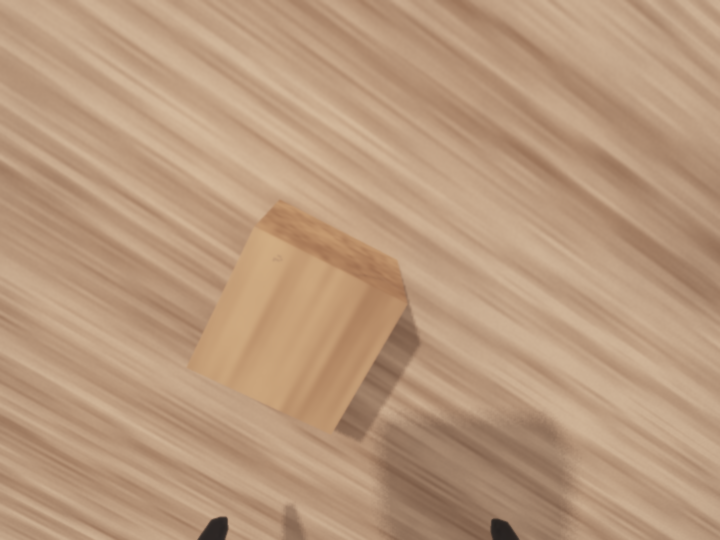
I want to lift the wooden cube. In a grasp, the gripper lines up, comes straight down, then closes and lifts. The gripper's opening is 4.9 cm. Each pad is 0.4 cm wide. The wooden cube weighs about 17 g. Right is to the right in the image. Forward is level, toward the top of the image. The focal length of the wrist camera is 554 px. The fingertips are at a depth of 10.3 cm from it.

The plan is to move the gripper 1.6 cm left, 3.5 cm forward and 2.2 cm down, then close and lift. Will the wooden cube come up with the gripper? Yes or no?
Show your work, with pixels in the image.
Open fingertips: (163, 303) and (399, 305)
Their height above the table: 1.7 cm
Way in: clear.
The fingers overlap it by 1.4 cm from their tips.
Width at the pads: 3.4 cm
Once gripped, the pads press on it about 25° from head-on.
Weight: about 17 g
Center of mass: (303, 308), 0.2 cm horizontally from the middle of where it's gripped
The pads can hold that.
Answer: Yes
